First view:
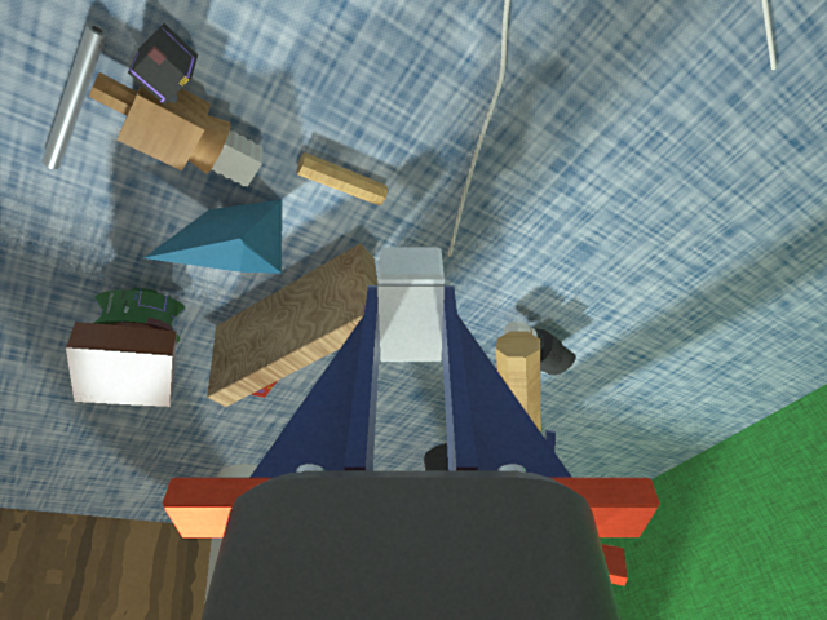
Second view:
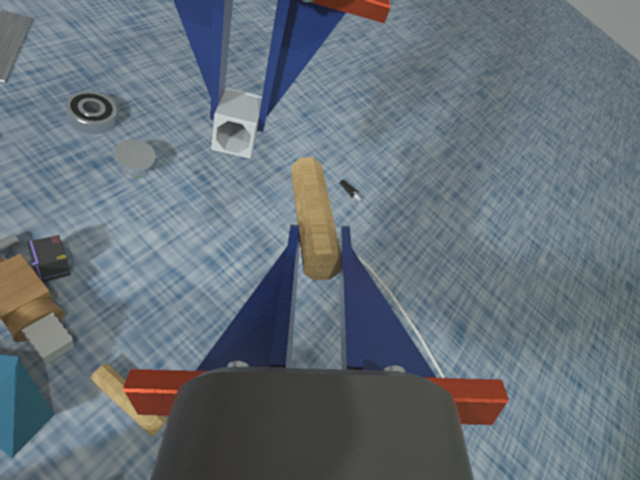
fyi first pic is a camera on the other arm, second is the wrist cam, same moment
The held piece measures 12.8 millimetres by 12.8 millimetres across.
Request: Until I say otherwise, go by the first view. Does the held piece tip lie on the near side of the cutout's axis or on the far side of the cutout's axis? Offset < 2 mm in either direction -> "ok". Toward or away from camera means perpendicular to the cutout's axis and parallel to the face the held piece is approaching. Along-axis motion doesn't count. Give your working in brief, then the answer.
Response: The first view: tip at (517,343), cutout at (410,343)
The second view: tip at (306,170), cutout at (233,137)
Let g be the gap along the axis, d the offset away from the first view's camera, and s the offset to the right in the first view
s ≈ 31.5 mm
In the first view it looks 0.1 mm out along the axis: 0.8 g - 0.6 d + 0.08 s = 0.1
In the second view it looks 1.3 mm out along the axis: 0.51 g + 0.82 d - 0.26 s = 1.3
Solving: g = 3.9 mm, d = 9.2 mm
Answer: far side
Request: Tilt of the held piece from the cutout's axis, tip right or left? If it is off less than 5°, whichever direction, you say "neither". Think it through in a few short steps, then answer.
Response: Tip at (517,343)
20 mm back along its center line: (520,392)
If it were straight, that would be at (511,393)
The difference has a component of 8.9 px right
At about 3.15 px/mm, that's 8.9 / 3.15 = 2.8 mm
Its tail end leans asin(2.8 / 20) = 8° that way, so its tip points left
Answer: left
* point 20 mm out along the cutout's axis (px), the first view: (410,395)
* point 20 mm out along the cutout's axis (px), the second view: (224,163)
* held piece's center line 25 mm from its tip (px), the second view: (312,207)
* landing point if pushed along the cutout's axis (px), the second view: (306,165)
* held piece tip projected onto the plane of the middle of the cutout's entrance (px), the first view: (519,333)
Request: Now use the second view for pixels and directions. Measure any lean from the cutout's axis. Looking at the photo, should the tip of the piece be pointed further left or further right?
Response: It should be pointed further right.
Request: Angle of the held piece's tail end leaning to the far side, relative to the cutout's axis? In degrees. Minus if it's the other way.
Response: 0
